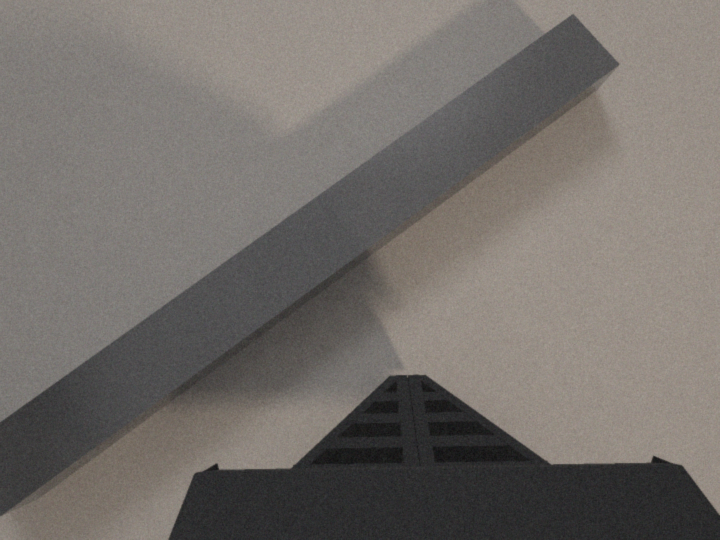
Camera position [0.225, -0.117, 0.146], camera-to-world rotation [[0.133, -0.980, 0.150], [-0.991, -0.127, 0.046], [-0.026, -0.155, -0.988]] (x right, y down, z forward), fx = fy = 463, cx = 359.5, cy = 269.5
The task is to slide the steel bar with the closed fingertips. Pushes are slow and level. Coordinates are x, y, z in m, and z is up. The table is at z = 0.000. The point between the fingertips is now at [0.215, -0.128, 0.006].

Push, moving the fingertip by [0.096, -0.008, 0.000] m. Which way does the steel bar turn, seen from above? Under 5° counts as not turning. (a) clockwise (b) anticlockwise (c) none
b
